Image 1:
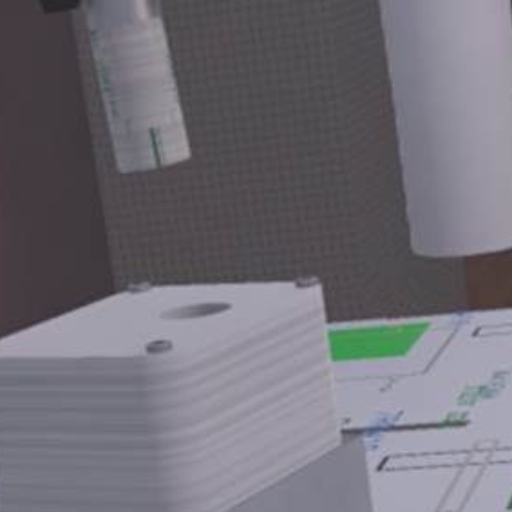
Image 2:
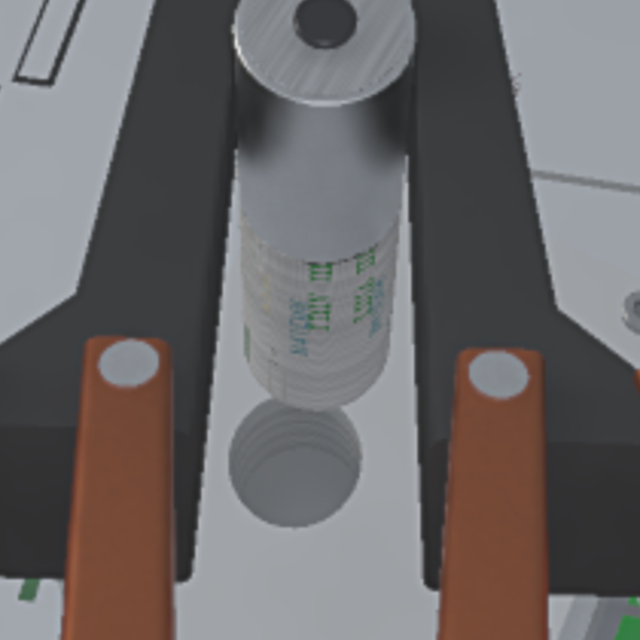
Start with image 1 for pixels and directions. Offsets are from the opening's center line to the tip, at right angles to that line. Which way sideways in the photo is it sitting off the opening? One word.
left

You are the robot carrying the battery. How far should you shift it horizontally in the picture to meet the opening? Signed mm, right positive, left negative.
+4.5 mm

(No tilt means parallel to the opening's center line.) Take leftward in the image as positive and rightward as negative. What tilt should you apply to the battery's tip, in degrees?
3°

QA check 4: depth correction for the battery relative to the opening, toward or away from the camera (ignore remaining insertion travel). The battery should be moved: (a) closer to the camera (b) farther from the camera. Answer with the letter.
a

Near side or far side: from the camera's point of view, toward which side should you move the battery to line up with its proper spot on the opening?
Near side

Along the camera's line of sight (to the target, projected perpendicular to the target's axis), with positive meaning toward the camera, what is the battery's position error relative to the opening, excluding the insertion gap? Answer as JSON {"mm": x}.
{"mm": -2.3}
